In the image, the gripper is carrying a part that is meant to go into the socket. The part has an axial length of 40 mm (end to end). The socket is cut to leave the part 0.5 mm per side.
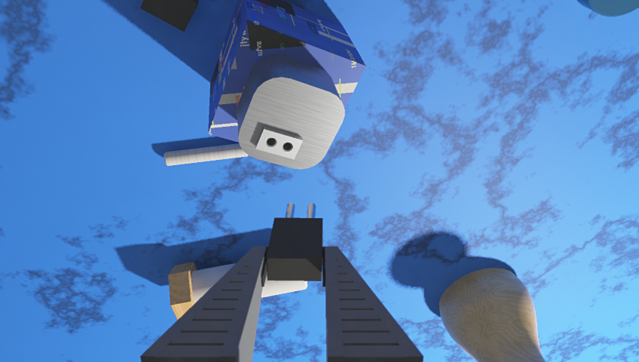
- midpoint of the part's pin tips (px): (301, 206)
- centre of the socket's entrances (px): (279, 144)
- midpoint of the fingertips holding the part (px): (295, 251)
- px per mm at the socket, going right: 2.2
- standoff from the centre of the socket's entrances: 43.7 mm
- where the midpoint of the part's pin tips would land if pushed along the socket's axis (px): (288, 144)

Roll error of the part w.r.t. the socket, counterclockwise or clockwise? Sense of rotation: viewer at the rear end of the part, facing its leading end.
counterclockwise

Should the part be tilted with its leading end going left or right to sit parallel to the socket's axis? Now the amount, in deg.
left, 9.1°

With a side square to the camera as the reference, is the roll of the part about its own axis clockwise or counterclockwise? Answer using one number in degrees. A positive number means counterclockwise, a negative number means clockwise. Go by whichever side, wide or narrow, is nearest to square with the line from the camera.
+6.6

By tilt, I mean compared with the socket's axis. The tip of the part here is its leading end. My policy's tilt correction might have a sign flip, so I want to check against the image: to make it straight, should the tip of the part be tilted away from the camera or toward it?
The tip should be tilted toward the camera.
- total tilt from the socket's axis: 15.4°
